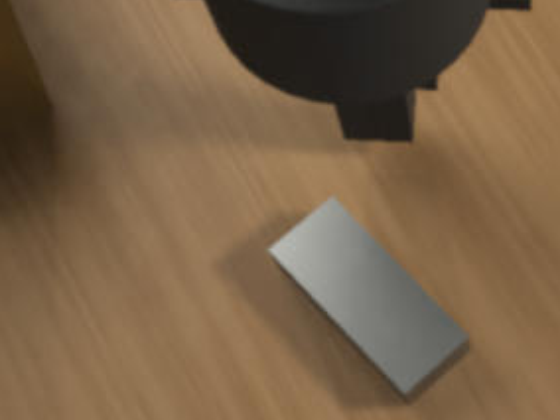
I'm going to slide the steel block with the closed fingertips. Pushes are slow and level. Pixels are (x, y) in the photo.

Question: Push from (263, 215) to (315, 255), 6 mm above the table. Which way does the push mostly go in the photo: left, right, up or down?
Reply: right

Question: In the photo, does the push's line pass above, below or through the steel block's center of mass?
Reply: Through it

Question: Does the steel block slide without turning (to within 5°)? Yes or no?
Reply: Yes
